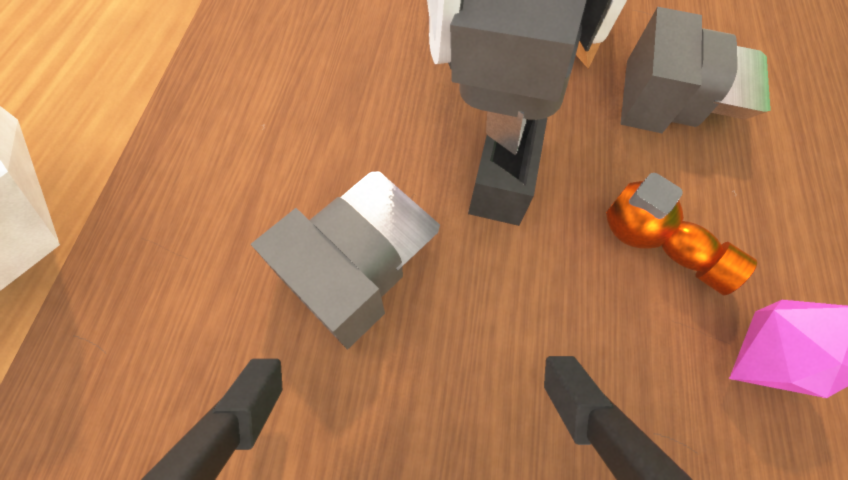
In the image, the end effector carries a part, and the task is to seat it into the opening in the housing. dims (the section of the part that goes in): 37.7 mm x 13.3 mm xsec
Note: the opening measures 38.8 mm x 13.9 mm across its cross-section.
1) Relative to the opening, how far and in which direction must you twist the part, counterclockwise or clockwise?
Twist it 4° counterclockwise.
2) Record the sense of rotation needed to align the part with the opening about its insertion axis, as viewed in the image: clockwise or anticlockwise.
anticlockwise
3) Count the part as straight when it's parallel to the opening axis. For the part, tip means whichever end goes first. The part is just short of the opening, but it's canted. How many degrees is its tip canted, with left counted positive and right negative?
-6°
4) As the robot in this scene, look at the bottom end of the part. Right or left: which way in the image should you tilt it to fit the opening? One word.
left
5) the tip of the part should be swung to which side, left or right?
left
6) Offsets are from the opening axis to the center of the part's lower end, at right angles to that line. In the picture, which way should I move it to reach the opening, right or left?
right
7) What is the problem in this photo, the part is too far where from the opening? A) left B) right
A
